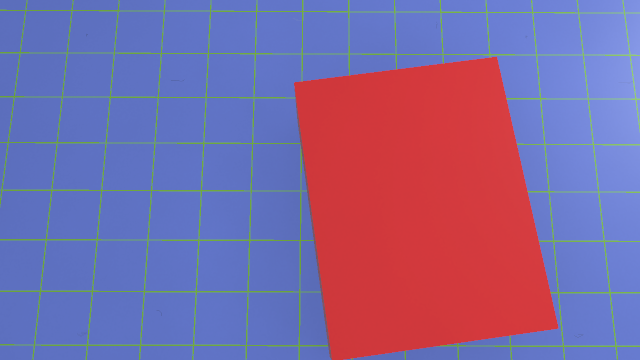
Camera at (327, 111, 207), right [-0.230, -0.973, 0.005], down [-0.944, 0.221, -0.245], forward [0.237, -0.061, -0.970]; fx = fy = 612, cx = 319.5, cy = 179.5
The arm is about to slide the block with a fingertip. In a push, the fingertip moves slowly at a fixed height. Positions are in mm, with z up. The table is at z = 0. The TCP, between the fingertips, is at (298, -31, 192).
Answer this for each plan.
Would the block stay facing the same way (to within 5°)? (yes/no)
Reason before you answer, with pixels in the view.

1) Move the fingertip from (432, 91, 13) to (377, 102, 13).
Center of mass: (410, 211)
Path: (305, 18) to (309, 172)
Looking along the push, its line passes 31 mm right of the center of mass.
Pushing on the right turns it counterclockwise.
Answer: no
